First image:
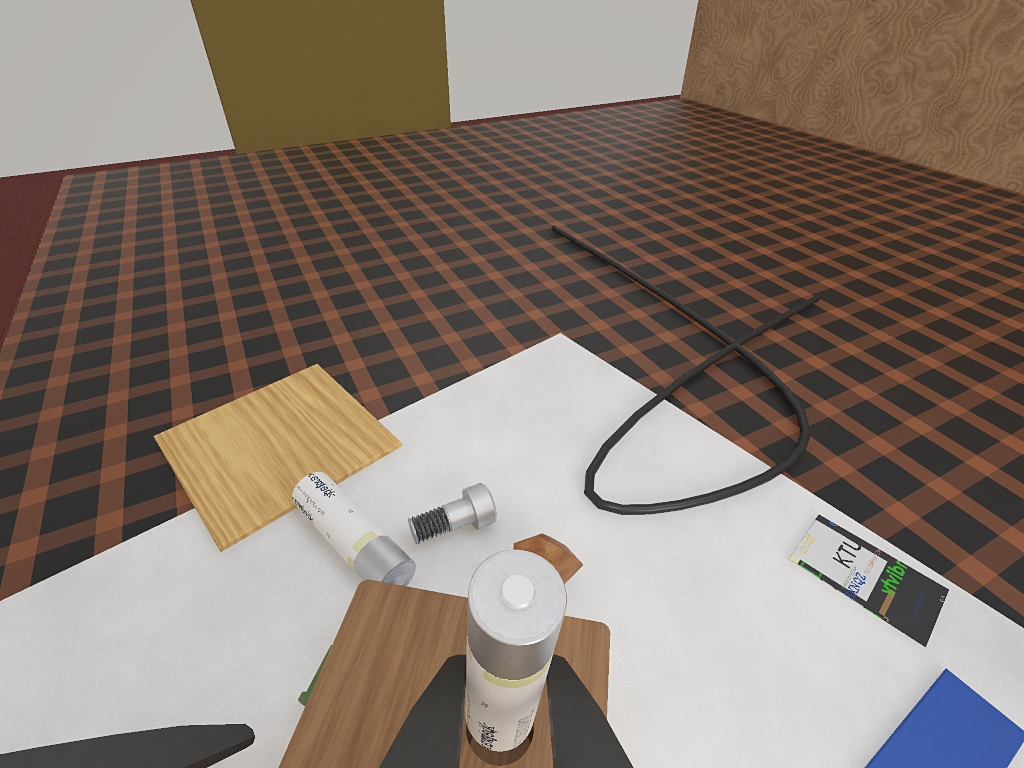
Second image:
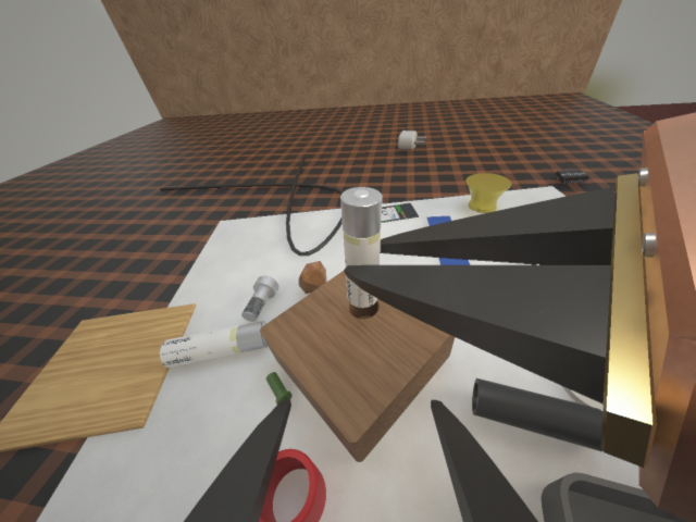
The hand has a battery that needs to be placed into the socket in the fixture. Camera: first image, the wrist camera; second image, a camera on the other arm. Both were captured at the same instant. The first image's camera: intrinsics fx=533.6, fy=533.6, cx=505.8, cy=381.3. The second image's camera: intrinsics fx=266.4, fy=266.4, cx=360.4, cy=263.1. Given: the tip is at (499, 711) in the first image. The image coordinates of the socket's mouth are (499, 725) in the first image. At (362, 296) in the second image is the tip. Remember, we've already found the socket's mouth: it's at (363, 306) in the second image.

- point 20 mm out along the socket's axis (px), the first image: (499, 696)
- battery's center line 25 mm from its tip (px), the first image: (505, 675)
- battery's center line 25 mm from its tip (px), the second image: (362, 264)
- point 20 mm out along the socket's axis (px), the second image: (361, 284)
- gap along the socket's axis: 9.9 mm
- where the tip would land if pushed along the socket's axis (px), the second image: (363, 306)
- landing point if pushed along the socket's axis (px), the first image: (499, 724)
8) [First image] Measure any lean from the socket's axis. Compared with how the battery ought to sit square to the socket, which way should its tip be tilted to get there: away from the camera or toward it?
Toward it
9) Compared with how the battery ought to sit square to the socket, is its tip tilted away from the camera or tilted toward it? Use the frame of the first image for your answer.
Away from the camera
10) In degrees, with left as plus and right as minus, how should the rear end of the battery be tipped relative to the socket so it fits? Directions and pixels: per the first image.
+3°
